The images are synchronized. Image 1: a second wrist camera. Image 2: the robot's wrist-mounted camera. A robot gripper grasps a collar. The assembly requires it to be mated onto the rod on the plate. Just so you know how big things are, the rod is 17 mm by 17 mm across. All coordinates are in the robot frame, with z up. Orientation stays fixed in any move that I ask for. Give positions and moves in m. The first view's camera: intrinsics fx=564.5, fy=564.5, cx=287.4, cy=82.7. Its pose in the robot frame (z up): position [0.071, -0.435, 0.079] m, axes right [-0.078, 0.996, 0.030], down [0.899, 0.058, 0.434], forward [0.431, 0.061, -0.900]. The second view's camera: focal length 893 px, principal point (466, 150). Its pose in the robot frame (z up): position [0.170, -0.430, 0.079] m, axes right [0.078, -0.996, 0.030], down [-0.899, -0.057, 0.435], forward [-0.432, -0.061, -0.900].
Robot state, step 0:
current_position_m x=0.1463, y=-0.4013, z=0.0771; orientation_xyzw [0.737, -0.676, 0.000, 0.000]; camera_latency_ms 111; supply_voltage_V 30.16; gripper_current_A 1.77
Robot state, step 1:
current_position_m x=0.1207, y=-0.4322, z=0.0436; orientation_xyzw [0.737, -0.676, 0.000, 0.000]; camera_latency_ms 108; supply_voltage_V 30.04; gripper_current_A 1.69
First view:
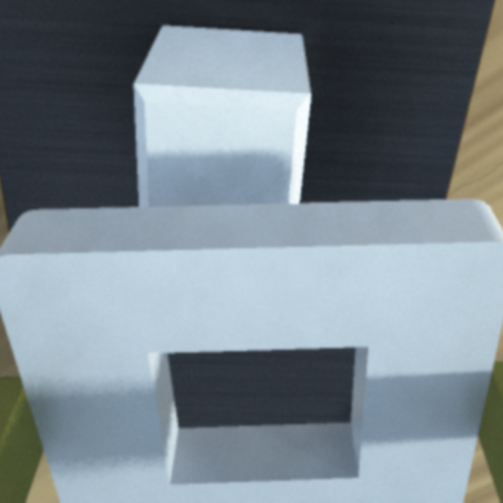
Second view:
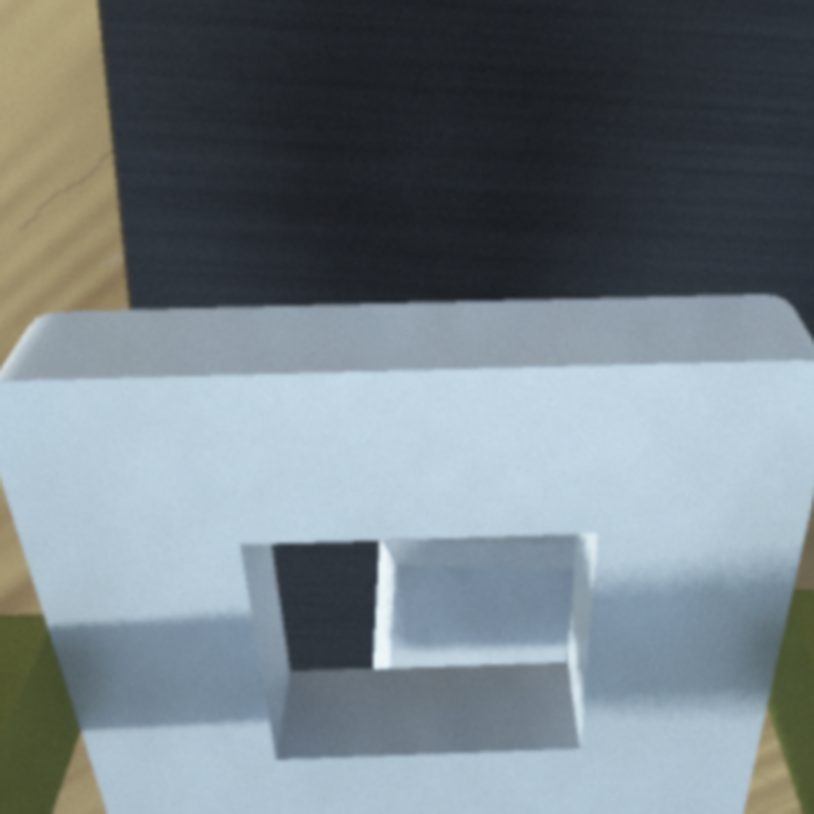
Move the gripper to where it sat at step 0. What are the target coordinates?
x=0.1463, y=-0.4013, z=0.0771

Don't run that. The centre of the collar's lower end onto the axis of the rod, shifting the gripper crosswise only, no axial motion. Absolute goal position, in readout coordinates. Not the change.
x=0.1031, y=-0.4376, z=0.0436

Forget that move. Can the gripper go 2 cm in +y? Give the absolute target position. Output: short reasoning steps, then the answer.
Now at x=0.1207, y=-0.4322, z=0.0436
Move by x=0.0000, y=0.0200, z=0.0000
x: 0.1207 + 0.0000 = 0.1207
y: -0.4322 + 0.0200 = -0.4122
z: 0.0436 + 0.0000 = 0.0436
=> x=0.1207, y=-0.4122, z=0.0436
